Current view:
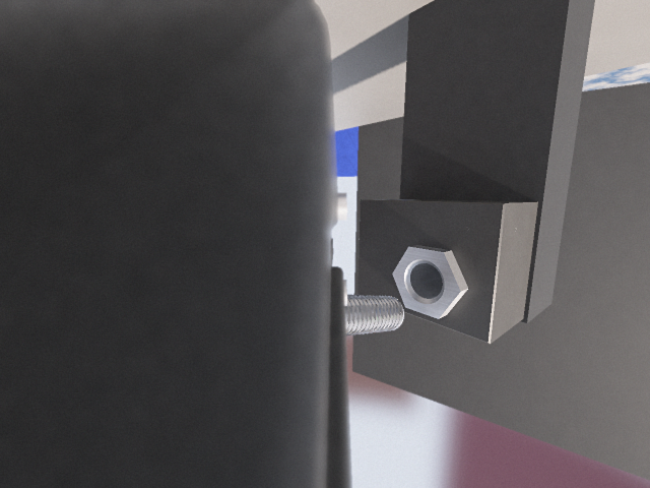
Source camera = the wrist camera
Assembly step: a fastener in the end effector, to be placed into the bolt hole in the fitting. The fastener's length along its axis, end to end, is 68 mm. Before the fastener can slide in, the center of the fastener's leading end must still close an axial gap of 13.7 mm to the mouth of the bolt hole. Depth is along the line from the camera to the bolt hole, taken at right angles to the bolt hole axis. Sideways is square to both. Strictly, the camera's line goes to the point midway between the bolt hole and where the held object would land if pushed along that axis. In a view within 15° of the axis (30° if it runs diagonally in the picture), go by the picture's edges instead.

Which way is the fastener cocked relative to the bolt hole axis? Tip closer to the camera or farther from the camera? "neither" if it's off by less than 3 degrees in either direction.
farther
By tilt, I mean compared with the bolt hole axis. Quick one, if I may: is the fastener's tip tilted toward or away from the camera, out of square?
Away
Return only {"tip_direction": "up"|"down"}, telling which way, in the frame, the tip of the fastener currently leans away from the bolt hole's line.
{"tip_direction": "down"}
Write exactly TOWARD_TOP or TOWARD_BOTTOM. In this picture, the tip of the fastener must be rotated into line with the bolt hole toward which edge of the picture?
TOWARD_TOP
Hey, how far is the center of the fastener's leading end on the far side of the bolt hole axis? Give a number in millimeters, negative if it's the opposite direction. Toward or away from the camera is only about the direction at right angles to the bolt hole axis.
+14.0
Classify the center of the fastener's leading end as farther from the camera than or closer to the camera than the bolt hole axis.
farther
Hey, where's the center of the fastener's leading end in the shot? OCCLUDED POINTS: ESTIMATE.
[389, 312]
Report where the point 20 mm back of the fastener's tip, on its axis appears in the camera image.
[362, 313]
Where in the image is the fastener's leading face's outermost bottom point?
[394, 328]
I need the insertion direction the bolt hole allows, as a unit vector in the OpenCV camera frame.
[0.77, -0.10, 0.63]
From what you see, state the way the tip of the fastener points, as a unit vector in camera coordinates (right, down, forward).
[0.71, 0.14, 0.69]
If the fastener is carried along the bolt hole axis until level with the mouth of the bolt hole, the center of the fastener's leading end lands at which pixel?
[407, 305]
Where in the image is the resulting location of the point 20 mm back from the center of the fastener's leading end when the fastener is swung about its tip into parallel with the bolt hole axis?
[359, 324]
